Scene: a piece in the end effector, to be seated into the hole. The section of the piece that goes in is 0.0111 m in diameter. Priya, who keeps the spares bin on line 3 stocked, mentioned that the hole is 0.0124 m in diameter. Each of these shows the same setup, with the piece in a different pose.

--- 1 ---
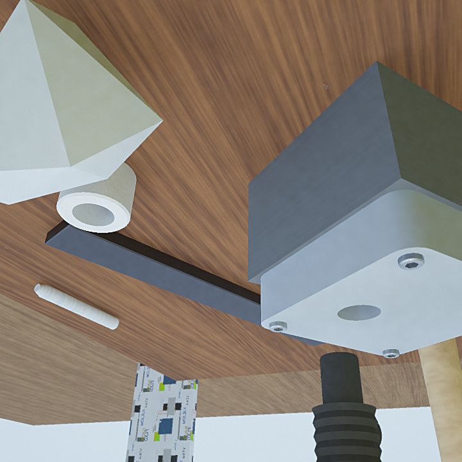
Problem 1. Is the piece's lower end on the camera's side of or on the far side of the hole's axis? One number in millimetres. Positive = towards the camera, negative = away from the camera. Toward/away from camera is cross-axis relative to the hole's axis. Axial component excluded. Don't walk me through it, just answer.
-5.8
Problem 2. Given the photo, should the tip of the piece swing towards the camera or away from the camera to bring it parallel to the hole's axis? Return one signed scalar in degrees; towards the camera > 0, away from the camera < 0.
+2
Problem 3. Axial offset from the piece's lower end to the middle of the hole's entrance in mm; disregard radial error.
11.0 mm

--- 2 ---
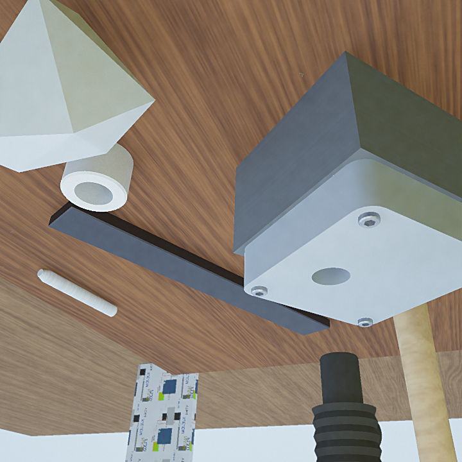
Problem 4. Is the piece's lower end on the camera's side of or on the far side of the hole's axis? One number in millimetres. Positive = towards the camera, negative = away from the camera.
0.0
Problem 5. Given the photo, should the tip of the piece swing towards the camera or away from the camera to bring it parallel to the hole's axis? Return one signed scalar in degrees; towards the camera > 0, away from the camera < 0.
0
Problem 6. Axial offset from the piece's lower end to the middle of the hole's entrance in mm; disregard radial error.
26.5 mm

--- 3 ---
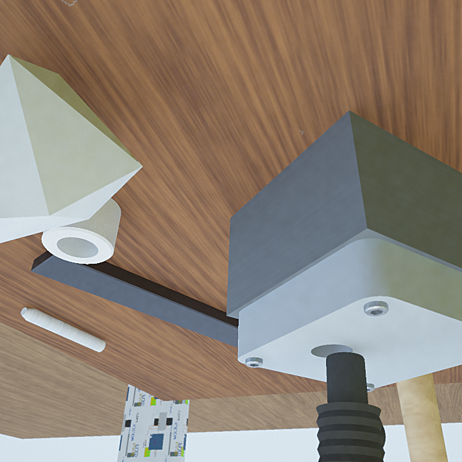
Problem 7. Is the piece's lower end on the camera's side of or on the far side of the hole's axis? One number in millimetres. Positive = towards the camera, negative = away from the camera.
+1.5
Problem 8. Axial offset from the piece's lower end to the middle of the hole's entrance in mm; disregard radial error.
2.6 mm

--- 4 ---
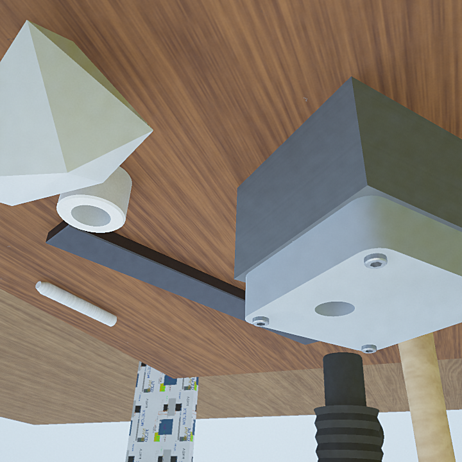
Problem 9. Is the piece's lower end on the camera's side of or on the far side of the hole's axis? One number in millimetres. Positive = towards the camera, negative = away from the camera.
+4.1
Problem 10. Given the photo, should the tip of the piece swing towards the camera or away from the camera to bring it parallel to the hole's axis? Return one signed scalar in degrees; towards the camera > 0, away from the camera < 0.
-2
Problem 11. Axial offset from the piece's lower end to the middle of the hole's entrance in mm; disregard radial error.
16.4 mm

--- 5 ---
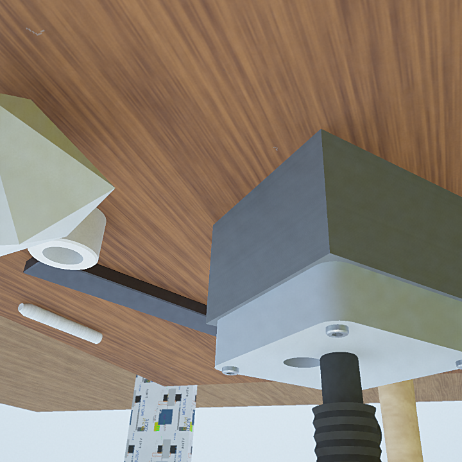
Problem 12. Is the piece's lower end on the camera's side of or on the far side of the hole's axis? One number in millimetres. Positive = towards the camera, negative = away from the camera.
+7.1
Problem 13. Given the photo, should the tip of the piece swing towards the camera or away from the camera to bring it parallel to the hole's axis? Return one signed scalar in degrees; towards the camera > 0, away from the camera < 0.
+2
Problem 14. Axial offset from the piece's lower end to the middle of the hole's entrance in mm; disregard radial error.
0.4 mm

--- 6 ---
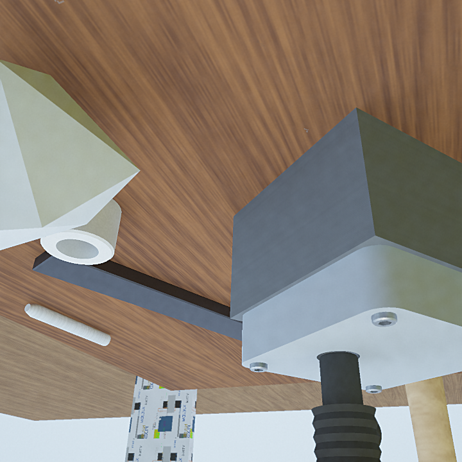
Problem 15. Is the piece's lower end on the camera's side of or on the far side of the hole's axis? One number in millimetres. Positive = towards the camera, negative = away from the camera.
+0.6
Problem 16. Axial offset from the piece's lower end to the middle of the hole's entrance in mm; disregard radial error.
0.2 mm

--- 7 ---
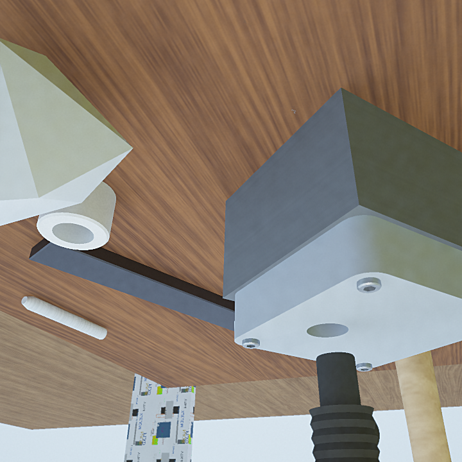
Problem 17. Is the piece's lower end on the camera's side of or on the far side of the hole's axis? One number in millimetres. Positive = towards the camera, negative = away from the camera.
+0.7
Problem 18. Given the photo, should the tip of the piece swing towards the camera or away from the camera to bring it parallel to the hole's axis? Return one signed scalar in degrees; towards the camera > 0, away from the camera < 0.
-2
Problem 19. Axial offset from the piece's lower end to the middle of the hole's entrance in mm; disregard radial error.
8.2 mm

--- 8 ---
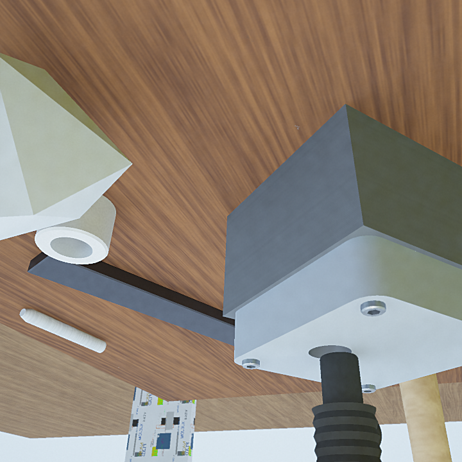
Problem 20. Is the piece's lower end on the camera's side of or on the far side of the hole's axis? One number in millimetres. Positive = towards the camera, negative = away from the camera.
-1.8
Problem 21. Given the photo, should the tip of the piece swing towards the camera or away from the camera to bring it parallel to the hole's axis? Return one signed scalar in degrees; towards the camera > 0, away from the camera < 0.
0
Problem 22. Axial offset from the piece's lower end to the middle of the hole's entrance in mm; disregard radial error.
1.1 mm
